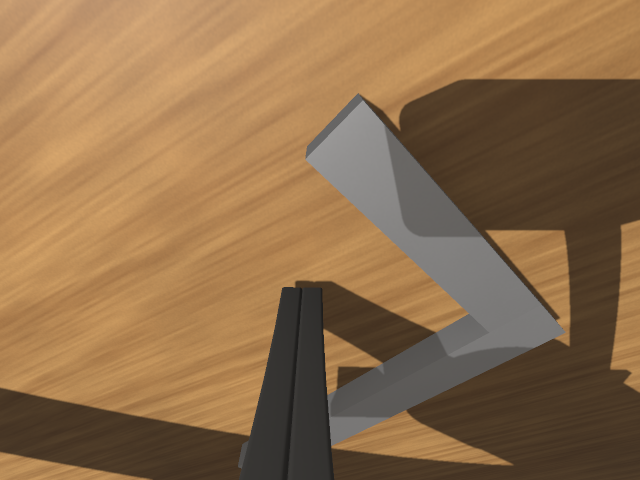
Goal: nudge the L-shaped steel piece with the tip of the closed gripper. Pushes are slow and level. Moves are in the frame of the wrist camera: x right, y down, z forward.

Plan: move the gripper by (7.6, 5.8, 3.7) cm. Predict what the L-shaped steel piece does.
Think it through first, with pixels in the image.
The push goes from (302, 302) to (469, 411).
In the image, it goes mostly right.
The center of mass is at (384, 357).
The push's line passes through the center of mass.
Pushing right, through the center of mass, slides it with almost no turn.
Answer: It slides along with almost no turn.
